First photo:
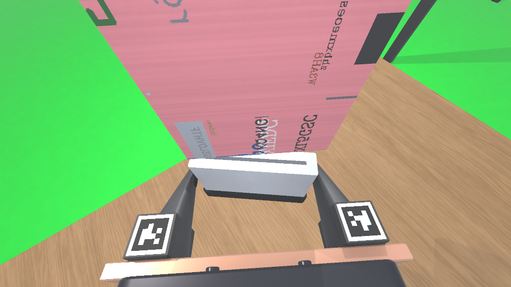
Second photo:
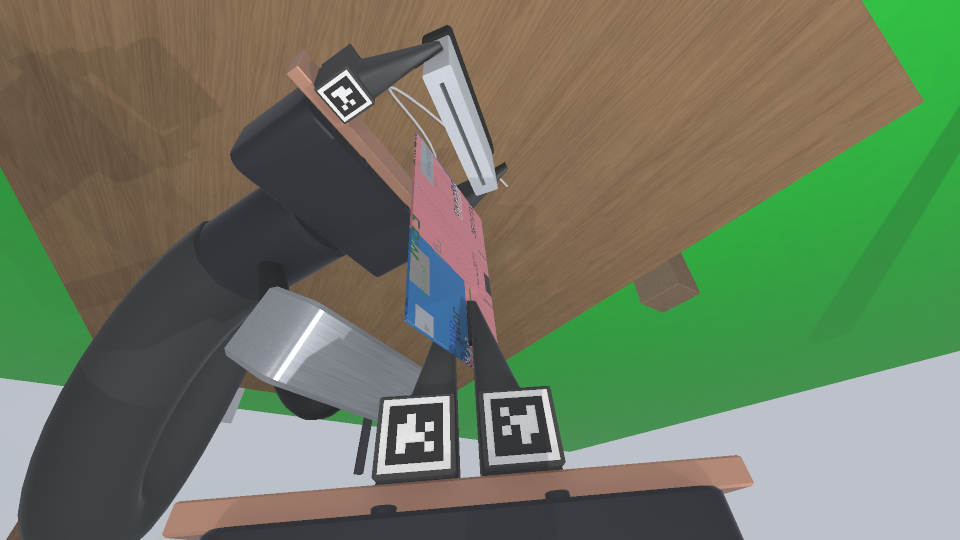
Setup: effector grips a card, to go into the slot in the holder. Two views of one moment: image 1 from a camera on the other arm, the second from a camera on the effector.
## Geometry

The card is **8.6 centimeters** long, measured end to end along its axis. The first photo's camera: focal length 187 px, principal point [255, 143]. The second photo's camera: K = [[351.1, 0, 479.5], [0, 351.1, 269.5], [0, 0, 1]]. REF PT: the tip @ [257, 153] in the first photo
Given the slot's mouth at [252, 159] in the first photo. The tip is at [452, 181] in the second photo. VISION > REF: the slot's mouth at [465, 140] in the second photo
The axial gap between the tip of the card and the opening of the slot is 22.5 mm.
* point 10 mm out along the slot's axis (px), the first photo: [251, 150]
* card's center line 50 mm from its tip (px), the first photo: [253, 3]
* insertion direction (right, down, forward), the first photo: [0.03, 0.54, 0.84]
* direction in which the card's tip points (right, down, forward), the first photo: [0.02, 0.55, 0.84]
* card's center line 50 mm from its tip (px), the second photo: [457, 266]
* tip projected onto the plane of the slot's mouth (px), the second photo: [451, 153]
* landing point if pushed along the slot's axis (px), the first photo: [258, 176]

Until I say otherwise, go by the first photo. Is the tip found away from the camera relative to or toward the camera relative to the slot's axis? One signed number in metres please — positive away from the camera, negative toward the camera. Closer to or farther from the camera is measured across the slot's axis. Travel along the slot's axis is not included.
-0.009

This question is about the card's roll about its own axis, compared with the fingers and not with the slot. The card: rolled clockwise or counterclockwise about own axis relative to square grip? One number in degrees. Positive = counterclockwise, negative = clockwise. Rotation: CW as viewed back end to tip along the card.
29

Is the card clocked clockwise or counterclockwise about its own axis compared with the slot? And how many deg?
counterclockwise, 9 deg

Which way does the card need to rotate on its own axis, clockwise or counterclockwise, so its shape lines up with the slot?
clockwise

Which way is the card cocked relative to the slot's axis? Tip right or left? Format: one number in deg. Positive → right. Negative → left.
-1

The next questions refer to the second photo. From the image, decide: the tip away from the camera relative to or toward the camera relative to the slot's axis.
away

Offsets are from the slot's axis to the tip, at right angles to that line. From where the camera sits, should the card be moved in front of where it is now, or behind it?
in front
